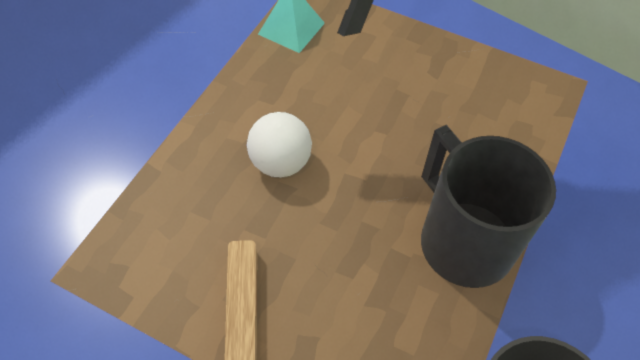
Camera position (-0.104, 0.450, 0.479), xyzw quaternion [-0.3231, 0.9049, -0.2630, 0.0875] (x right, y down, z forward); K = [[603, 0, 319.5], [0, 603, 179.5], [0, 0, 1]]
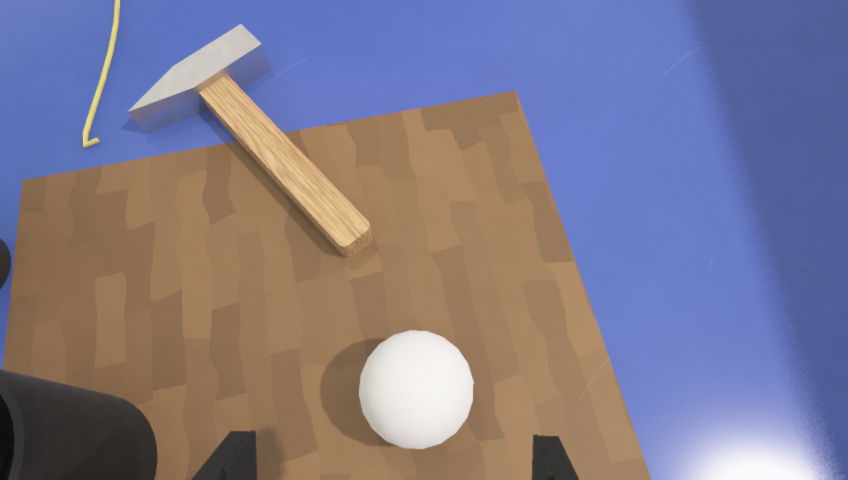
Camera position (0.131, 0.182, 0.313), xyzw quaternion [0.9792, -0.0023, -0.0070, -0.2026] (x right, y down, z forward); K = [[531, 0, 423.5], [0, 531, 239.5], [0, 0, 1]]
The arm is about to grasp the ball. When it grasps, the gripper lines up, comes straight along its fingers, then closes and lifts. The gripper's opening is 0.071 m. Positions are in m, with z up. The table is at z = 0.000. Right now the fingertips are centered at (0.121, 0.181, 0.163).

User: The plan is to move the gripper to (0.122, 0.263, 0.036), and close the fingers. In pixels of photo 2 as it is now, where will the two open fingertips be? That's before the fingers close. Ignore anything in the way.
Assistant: (349, 305) and (480, 306)

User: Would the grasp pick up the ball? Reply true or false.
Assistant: false

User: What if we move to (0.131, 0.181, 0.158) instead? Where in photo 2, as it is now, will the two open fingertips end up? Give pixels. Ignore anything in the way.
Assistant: (298, 473) and (565, 477)

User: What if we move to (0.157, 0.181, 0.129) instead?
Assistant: (402, 472) and (628, 476)

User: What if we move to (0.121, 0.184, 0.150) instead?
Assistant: (272, 460) and (522, 464)
